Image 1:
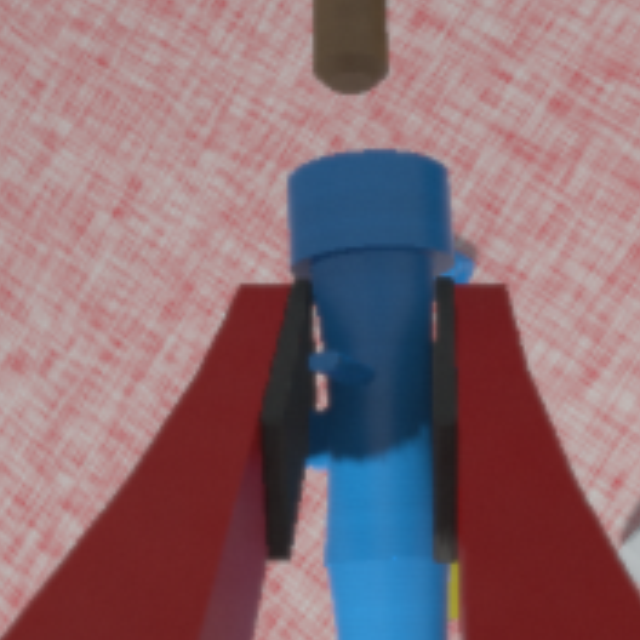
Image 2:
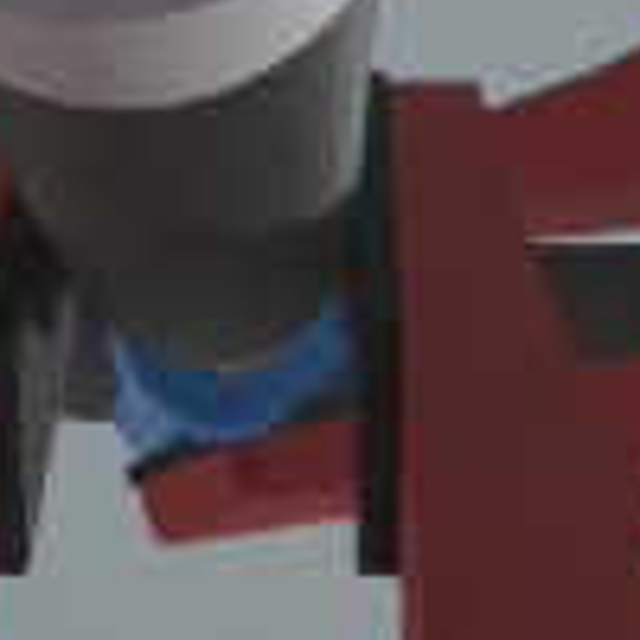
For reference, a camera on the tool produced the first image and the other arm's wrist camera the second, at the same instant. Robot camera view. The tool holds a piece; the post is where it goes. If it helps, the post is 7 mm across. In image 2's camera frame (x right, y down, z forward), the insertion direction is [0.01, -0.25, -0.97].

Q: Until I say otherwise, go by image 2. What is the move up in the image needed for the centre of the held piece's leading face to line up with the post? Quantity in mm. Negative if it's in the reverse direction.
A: -1

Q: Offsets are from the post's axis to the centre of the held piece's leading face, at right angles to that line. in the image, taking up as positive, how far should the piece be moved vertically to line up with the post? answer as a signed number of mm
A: -1 mm

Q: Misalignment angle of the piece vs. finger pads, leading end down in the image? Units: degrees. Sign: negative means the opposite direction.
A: 4

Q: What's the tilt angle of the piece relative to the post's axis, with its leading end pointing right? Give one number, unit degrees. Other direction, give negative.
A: 7

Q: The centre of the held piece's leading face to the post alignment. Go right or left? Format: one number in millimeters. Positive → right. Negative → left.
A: 0
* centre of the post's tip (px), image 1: [351, 83]
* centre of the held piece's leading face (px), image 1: [367, 175]
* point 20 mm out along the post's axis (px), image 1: [353, 289]
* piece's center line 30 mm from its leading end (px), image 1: [386, 514]
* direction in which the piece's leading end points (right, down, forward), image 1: [-0.06, -0.97, 0.22]
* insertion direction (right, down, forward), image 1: [-0.02, -0.94, 0.33]
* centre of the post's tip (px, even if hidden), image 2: [228, 319]
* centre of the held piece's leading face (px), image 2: [228, 318]
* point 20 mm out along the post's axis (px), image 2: [237, 358]
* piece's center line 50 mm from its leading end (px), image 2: [177, 400]
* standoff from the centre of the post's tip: 9 mm
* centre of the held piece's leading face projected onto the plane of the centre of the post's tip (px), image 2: [223, 298]
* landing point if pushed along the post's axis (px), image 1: [366, 82]
